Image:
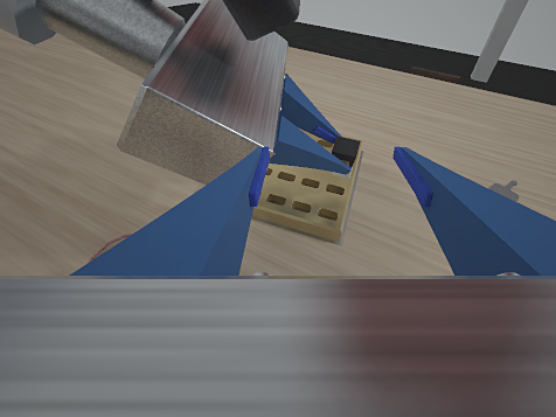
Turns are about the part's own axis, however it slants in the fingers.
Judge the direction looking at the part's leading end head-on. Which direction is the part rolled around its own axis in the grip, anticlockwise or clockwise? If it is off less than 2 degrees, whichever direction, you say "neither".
Anticlockwise
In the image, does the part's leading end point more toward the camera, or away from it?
Away
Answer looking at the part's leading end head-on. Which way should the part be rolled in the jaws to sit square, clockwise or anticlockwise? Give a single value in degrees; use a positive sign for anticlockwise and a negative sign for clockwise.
-16
